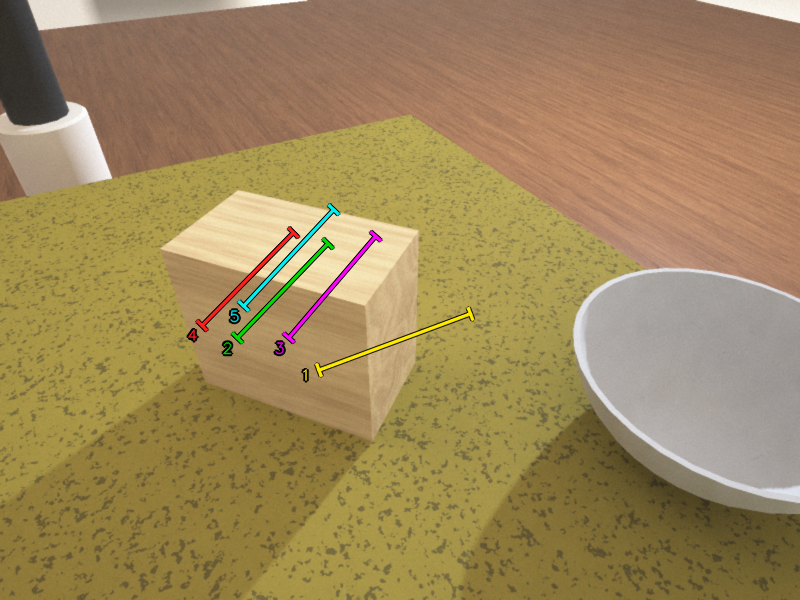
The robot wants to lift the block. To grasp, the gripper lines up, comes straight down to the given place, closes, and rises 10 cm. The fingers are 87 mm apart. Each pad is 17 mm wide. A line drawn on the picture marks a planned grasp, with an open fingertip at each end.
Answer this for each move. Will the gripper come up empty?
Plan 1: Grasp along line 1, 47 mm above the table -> Yes
